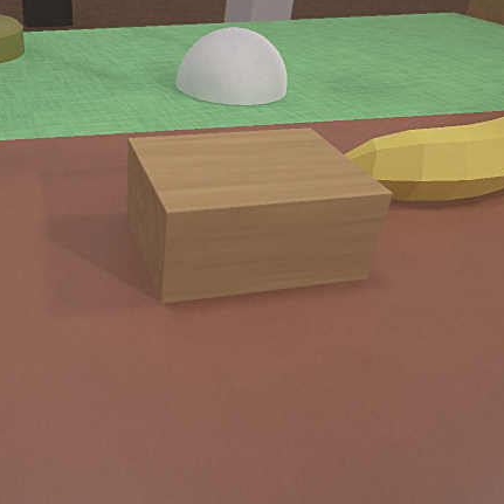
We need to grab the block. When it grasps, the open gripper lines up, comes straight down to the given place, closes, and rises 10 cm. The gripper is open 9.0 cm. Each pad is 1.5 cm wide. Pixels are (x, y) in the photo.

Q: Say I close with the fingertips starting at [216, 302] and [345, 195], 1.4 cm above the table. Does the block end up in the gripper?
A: No
